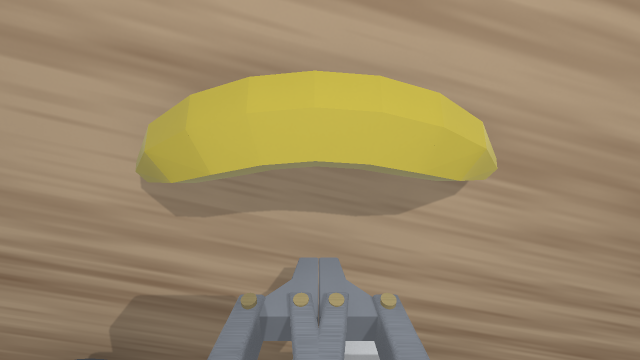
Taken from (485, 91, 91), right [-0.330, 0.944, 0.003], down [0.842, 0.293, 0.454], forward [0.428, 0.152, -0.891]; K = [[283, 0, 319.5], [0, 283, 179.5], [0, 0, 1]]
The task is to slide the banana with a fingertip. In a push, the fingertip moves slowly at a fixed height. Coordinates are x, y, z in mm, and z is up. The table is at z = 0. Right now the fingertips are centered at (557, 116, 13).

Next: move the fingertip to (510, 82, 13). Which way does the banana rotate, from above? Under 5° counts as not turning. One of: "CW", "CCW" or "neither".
CW
